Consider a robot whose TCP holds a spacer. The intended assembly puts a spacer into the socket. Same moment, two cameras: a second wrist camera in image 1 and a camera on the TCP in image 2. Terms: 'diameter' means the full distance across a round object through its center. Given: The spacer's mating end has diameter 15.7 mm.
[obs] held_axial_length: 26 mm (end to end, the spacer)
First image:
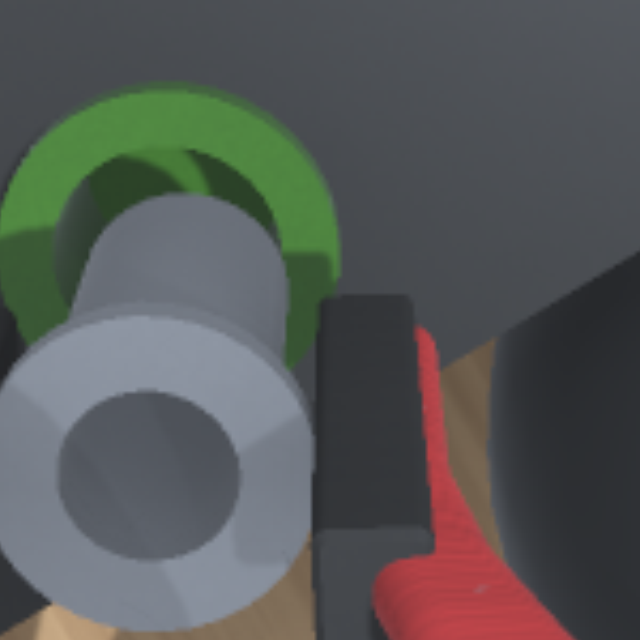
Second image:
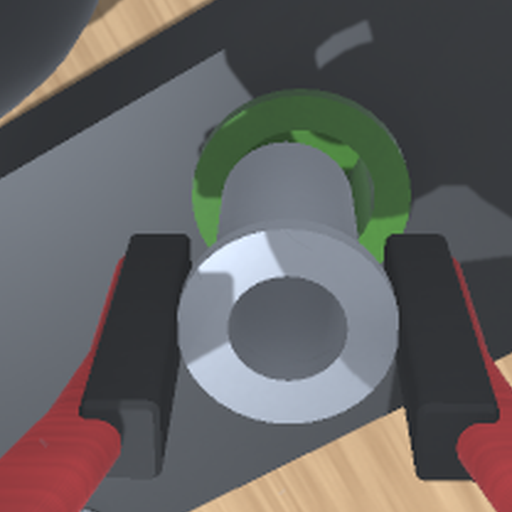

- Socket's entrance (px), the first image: (167, 256)
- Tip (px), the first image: (185, 290)
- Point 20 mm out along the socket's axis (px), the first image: (137, 380)
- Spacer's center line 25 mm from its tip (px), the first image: (150, 465)
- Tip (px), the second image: (287, 202)
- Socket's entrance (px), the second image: (301, 198)
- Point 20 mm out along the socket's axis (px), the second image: (304, 285)
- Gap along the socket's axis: 3.6 mm
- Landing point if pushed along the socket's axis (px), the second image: (287, 189)
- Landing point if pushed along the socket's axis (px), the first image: (189, 270)
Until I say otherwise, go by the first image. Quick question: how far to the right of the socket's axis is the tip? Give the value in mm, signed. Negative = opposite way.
+2.0
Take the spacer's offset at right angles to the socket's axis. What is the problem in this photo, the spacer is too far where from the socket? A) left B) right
B
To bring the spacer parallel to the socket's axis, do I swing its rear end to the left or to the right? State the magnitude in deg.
0 deg
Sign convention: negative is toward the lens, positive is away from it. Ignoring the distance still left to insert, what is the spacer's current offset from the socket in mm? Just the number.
0.8
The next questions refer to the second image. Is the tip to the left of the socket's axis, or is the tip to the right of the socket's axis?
Left
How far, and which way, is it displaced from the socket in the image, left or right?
1.7 mm left
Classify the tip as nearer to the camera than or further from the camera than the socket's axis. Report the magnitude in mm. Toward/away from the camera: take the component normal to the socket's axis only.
Nearer, 1.3 mm
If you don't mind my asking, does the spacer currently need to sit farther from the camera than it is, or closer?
farther
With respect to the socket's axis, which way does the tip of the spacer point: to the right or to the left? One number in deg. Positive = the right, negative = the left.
0
